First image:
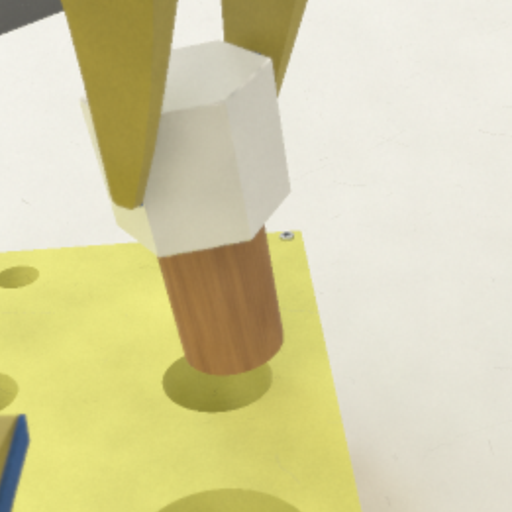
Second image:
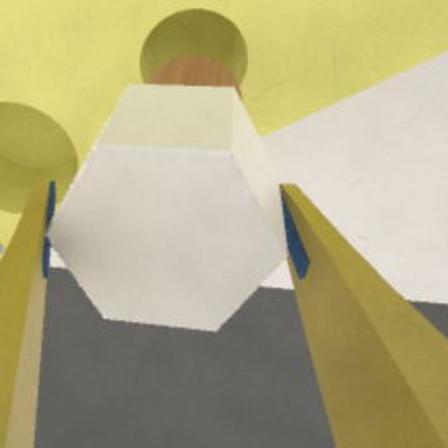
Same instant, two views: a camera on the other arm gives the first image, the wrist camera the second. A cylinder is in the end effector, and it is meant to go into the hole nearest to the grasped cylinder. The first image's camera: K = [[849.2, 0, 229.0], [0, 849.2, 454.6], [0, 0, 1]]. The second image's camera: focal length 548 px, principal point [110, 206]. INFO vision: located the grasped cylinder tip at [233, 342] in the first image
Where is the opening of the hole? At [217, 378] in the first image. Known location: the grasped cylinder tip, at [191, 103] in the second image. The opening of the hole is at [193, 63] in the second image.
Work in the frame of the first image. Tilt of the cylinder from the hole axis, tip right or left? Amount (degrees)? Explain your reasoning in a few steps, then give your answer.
Tip at [233, 342]
50 mm back along its center line: [193, 166]
If it were straight, that would be at [220, 157]
The difference has a component of 27.8 px left
At about 4.42 px/mm, that's 27.8 / 4.42 = 6.3 mm
Its rear end leans asin(6.3 / 50) = 7° that way, so its tip points right
So: Right, 7°
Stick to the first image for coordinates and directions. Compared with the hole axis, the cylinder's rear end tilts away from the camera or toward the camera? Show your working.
If it were straight, the cylinder would be seen about 57° from end-on
It's seen about 54° from end-on
Its rear end leans 57 - 54 = 3° toward the camera, so its tip points away from the camera
So: Toward
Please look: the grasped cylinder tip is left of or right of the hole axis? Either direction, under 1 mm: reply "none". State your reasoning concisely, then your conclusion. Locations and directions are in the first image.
Tip at [233, 342], hole at [217, 378]
Gap along the axis ≈ 13.6 mm
Pushed straight in, it lands at [236, 384]
Its miss has a component of 18.6 px right
Scale that way ≈ 3.6 px/mm
Offset = 18.6 / 3.6 = 5.2 mm
So: Right
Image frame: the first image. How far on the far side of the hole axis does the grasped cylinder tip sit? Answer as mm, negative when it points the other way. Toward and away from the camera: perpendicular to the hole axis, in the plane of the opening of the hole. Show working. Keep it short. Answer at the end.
The first image: tip at [233, 342], hole at [217, 378]
The second image: tip at [191, 103], hole at [193, 63]
Let g be the gap along the axis, d the offset away from the first image's camera, and s the offset to the right in the first image
s ≈ 5.2 mm
In the first image it looks 8.9 mm out along the axis: 0.81 g + 0.58 d - 0.01 s = 8.9
In the second image it looks -1.2 mm across the axis (right is positive): 0.91 d + 0.41 s = -1.2
Solving: g = 13.7 mm, d = -3.7 mm
So: -3.7
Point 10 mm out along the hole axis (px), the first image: [214, 348]
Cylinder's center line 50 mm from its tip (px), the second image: [172, 190]
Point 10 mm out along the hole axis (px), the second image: [194, 76]
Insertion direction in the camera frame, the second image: [0.09, -0.58, 0.81]
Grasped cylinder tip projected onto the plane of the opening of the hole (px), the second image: [190, 84]
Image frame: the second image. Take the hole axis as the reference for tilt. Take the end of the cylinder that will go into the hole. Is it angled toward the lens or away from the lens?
Away from the lens
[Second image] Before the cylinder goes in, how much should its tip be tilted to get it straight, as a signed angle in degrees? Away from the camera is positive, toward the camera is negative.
-5°
